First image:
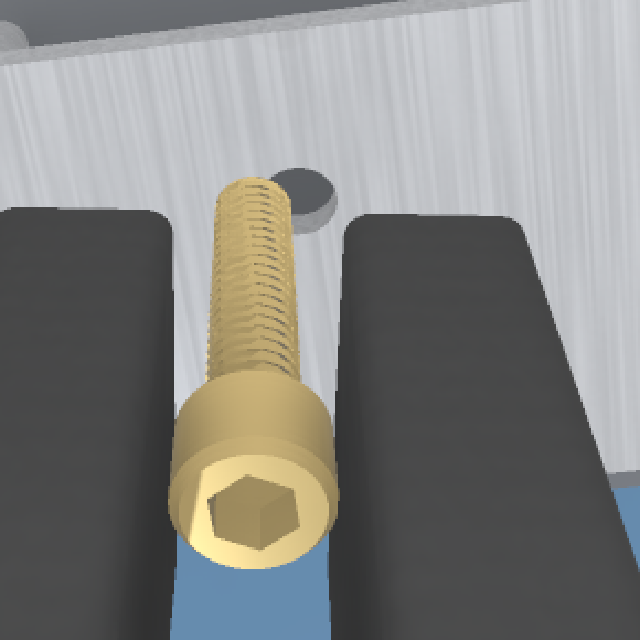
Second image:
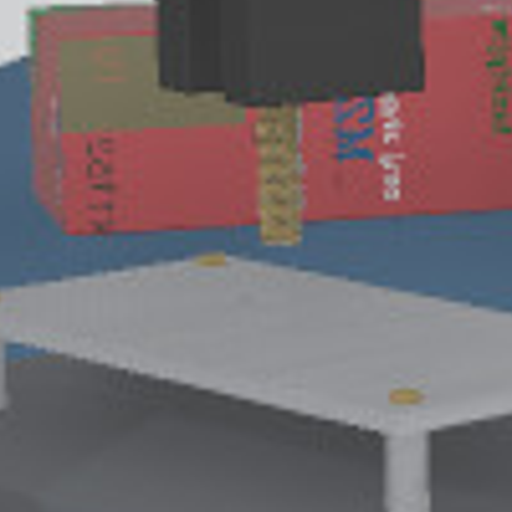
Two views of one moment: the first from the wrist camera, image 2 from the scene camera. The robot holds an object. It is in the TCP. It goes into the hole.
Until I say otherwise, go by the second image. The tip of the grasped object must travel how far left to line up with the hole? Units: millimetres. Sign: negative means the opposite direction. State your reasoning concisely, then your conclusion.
Leading end at [280, 240], hole at [266, 298]
Gap along the axis ≈ 7.0 mm
Pushed straight in, it lands at [282, 290]
Its miss has a component of 16.1 px right
Scale that way ≈ 7.32 px/mm
Offset = 16.1 / 7.32 = 2.2 mm
Final answer: 2.2

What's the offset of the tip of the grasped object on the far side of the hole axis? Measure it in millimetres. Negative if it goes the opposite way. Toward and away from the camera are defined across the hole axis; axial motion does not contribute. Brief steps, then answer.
The second image: leading end at [280, 240], hole at [266, 298]
The first image: leading end at [252, 207], hole at [298, 201]
Let g be the gap along the axis, d the offset away from the second image's camera, and s the offset to the right in the second image
s ≈ 2.2 mm
In the second image it looks 8.0 mm out along the axis: 0.98 g + 0.19 d = 8.0
In the first image it looks -3.5 mm across the axis (right is positive): -0.85 d + 0.53 s = -3.5
Solving: g = 7.1 mm, d = 5.5 mm
Final answer: 5.5

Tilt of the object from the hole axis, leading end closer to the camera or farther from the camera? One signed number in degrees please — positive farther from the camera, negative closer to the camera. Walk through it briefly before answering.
If it were straight, the object would be seen about 80° from end-on
It's seen about 79° from end-on
Its back end leans 80 - 79 = 1° closer to the camera, so its leading end points farther from the camera
Final answer: 1

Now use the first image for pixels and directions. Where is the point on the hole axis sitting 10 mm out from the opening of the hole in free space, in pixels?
[302, 283]

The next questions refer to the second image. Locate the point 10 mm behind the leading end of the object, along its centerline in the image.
[279, 168]

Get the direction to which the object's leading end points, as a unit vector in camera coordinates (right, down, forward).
[0.00, 0.98, 0.18]

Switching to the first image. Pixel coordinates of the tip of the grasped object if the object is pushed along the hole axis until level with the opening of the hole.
[253, 154]

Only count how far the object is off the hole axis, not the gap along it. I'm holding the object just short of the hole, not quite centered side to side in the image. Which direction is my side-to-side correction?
Rightward.

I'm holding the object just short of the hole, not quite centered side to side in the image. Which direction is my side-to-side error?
Leftward.
